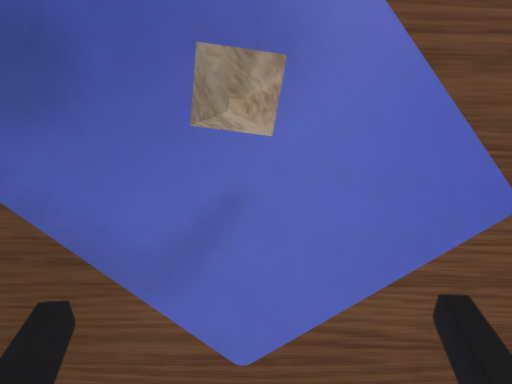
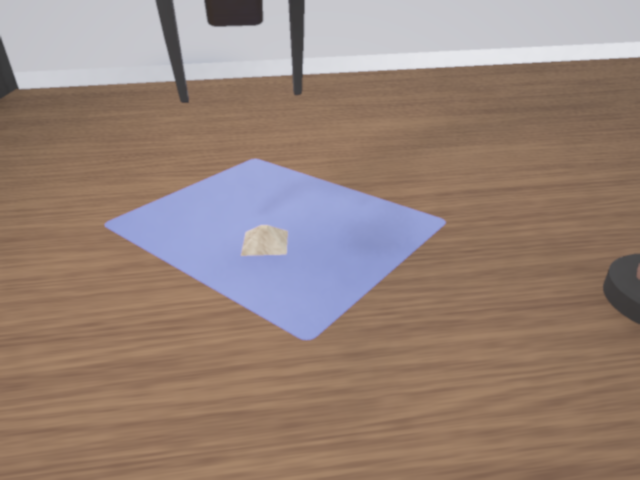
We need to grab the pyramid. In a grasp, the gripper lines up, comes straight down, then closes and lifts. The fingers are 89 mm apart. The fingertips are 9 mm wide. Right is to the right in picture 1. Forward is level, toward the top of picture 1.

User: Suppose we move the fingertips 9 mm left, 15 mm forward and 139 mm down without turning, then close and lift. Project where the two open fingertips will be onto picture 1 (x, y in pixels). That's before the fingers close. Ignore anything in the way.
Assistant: [142, 72] and [324, 69]

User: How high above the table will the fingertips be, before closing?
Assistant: 8 mm

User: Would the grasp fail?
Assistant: Yes

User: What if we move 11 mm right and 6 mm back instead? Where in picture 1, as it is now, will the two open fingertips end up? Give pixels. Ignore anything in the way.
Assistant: [123, 326] and [473, 320]
